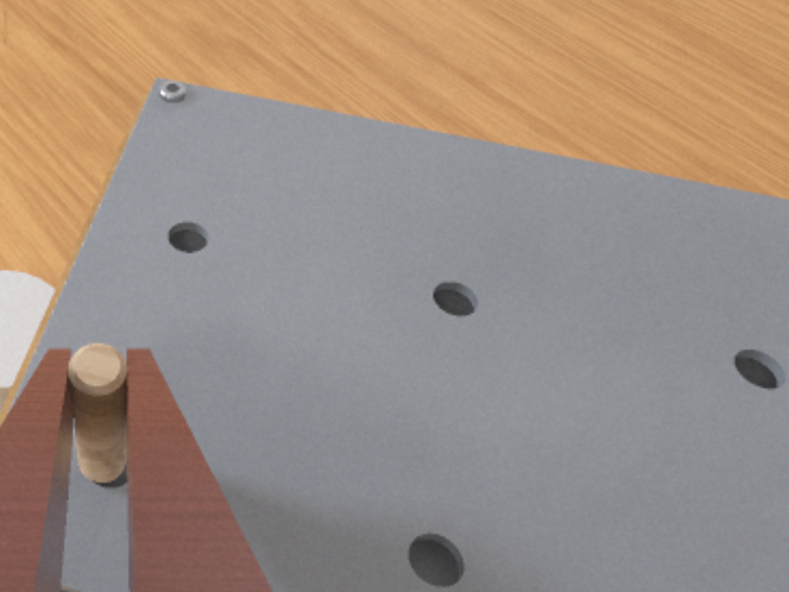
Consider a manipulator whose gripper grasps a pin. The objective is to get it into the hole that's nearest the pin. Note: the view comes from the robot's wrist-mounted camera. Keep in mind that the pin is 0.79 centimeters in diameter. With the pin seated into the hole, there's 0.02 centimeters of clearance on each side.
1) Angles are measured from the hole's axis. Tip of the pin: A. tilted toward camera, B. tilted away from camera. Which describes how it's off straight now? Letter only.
B
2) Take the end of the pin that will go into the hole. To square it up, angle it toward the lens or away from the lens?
Toward the lens
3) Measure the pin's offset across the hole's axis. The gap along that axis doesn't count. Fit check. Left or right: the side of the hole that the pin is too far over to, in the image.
Left
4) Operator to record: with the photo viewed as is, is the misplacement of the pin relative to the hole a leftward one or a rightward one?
Leftward
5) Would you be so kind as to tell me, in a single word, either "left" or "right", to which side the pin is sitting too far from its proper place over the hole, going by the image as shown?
left
